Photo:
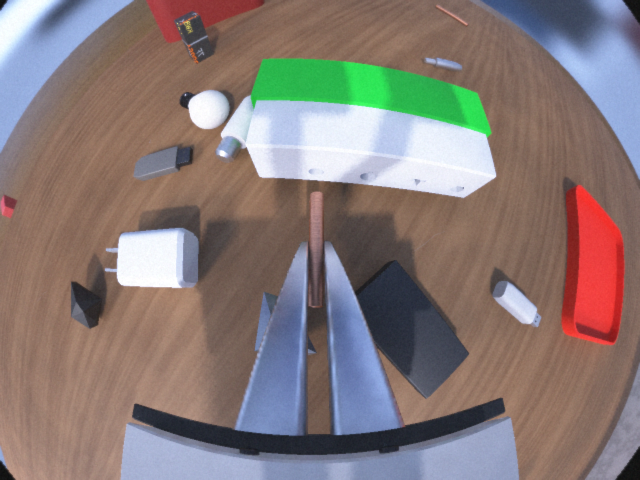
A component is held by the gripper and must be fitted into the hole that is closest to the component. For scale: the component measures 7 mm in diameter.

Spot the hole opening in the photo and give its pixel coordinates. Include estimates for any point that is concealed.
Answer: (316, 171)

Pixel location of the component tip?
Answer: (316, 193)

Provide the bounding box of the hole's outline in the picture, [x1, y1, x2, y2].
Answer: [308, 168, 323, 175]

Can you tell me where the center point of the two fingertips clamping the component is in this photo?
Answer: (316, 244)

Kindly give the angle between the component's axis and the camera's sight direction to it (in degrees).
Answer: 64

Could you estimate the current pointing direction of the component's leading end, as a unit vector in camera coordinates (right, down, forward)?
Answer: [0.02, -0.96, 0.28]

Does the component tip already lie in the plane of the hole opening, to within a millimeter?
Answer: No

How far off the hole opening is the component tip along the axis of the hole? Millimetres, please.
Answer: 9 mm

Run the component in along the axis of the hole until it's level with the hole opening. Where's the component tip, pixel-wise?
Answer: (318, 178)

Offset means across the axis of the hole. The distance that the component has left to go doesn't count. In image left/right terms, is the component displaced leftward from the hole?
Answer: No

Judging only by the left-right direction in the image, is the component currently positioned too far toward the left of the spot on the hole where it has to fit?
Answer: No

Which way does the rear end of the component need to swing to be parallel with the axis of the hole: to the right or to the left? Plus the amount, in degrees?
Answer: 3 degrees left

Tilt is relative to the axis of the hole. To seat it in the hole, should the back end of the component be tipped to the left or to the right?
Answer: left

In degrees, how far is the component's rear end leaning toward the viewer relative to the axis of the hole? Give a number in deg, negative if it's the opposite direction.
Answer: 4

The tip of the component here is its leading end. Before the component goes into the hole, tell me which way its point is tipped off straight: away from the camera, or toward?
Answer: Away

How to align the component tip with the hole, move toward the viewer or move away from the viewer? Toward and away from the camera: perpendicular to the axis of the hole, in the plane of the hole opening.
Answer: Toward

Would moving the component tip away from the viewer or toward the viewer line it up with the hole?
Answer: Toward

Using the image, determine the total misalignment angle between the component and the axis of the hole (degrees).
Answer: 5
